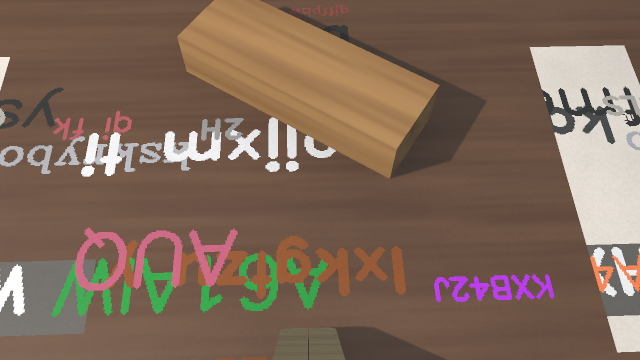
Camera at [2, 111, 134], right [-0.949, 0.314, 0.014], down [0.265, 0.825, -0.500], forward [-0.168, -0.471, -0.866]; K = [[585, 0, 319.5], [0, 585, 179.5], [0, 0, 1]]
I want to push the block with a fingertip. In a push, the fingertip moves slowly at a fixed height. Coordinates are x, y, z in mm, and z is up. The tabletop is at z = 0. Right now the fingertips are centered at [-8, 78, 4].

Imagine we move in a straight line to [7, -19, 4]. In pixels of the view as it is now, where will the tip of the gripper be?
[159, 40]

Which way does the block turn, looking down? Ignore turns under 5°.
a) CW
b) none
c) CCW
b

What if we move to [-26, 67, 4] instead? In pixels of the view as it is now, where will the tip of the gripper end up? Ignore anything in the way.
[367, 268]
